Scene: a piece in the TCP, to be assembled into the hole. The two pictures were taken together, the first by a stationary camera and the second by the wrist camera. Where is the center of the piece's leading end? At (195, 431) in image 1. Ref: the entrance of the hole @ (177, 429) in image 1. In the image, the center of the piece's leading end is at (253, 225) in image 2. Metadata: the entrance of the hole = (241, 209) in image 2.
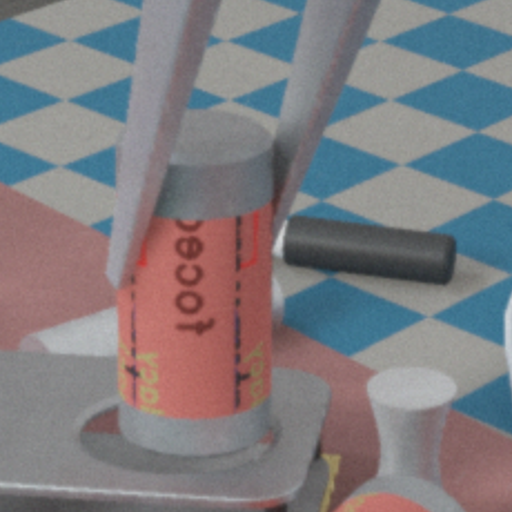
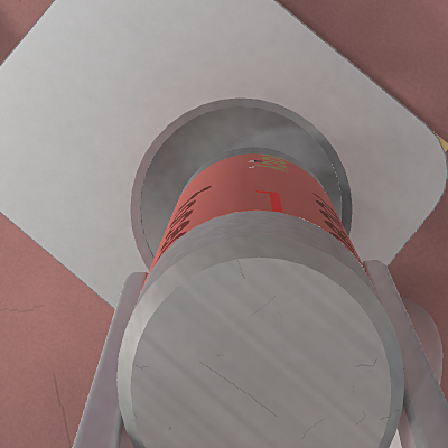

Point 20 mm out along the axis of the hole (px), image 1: (177, 350)
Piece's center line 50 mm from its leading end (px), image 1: (194, 231)
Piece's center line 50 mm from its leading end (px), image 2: (257, 311)
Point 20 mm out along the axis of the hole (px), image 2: (240, 233)
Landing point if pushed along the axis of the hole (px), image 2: (253, 225)
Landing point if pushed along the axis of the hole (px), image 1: (195, 432)

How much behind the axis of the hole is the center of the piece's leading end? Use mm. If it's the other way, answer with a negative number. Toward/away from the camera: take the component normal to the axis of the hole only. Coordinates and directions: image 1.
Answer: -2

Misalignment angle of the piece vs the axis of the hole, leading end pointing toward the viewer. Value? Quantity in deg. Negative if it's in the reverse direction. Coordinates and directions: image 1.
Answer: 0

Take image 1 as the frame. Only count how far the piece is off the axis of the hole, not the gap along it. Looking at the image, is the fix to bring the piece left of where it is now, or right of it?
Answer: The fix is to bring it left.

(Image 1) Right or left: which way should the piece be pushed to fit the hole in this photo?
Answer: It should be pushed to the left.
